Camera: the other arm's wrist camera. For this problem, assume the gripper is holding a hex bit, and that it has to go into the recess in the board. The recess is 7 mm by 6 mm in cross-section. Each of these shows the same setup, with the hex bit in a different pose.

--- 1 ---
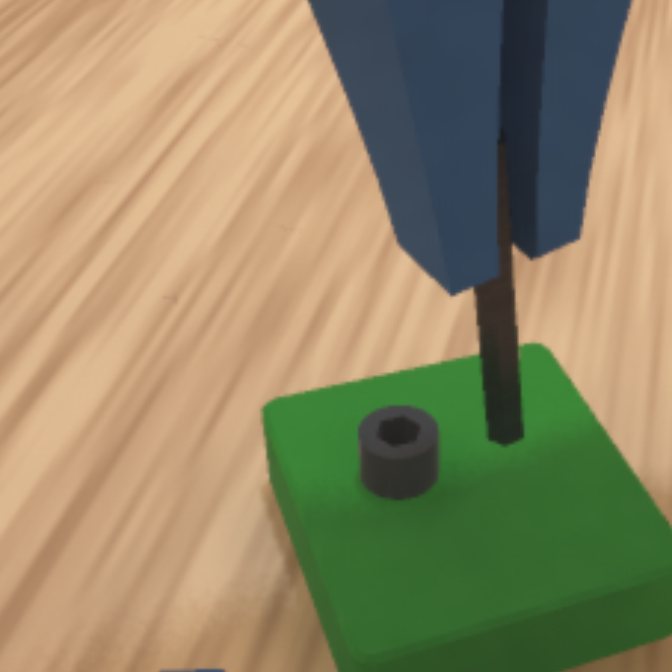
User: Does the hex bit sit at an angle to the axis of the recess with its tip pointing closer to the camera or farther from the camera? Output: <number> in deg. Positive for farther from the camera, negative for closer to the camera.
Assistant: 4
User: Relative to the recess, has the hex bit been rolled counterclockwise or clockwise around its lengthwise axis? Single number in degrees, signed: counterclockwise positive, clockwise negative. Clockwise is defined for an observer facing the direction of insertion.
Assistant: 9
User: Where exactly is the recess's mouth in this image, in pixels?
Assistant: [398, 431]
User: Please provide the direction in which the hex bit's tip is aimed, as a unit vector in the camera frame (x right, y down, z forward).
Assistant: [0.02, 0.73, 0.68]
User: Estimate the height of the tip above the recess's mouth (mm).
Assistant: 0.4 mm

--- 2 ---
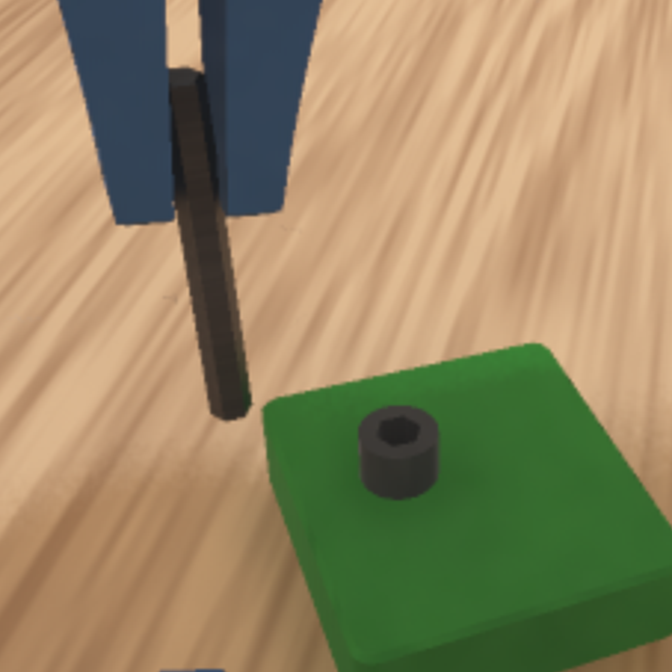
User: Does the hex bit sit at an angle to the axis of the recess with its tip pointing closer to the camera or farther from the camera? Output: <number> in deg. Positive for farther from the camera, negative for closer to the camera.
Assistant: -3
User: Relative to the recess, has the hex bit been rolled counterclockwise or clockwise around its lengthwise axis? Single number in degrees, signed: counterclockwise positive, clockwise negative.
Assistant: 0
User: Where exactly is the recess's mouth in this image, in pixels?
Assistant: [398, 431]
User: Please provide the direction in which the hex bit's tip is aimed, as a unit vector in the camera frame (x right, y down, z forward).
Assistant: [-0.04, 0.81, 0.58]
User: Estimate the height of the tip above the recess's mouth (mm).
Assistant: 3.0 mm

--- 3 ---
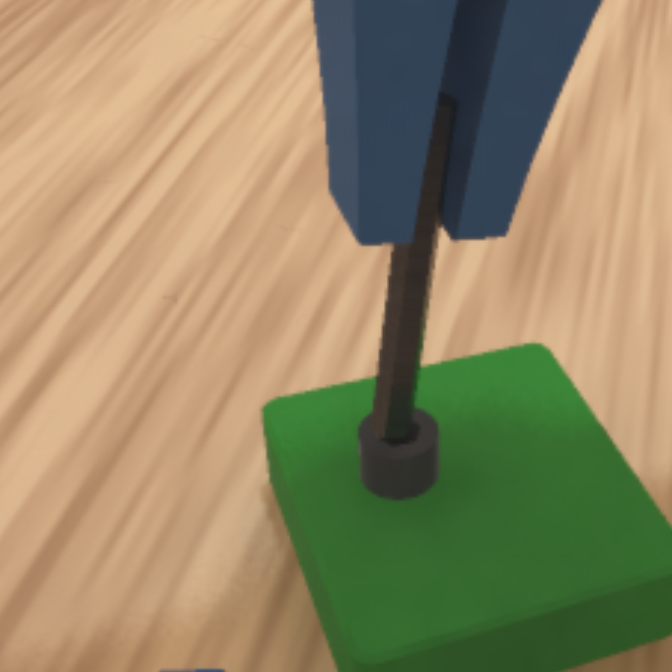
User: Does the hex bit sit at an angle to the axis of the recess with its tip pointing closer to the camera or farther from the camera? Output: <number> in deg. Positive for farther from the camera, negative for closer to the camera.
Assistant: -2
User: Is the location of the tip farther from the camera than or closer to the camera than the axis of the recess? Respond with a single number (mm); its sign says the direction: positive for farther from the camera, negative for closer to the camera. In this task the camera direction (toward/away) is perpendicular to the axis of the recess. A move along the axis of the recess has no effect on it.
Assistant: -2.6
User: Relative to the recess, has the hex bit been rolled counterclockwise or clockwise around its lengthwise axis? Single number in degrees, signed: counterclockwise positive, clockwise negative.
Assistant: -6
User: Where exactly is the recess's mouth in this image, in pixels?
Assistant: [398, 431]
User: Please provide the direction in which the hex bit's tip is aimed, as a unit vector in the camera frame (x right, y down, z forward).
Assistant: [-0.18, 0.81, 0.56]
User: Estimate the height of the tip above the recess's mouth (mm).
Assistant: 2.8 mm
